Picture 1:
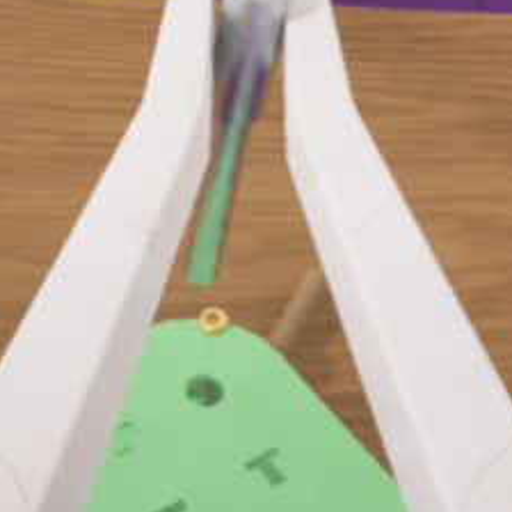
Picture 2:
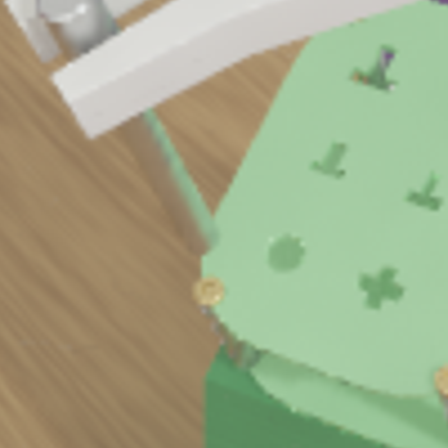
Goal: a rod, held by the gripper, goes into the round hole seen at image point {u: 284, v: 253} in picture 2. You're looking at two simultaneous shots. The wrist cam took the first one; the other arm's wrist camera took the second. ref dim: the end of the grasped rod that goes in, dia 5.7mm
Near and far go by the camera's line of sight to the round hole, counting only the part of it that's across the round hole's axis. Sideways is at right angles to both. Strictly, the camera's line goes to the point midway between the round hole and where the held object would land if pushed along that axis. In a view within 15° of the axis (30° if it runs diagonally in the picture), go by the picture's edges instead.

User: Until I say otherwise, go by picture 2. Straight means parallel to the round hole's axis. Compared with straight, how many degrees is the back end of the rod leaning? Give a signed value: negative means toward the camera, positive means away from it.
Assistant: +9°
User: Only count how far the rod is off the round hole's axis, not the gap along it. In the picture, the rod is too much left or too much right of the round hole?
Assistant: Too much left
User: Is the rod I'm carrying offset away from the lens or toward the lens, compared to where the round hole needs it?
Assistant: It's offset toward the lens.
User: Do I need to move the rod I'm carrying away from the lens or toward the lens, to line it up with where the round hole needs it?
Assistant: I need to move it away from the lens.
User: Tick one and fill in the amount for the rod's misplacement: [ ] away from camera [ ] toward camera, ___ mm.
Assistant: Toward camera, 1.5 mm
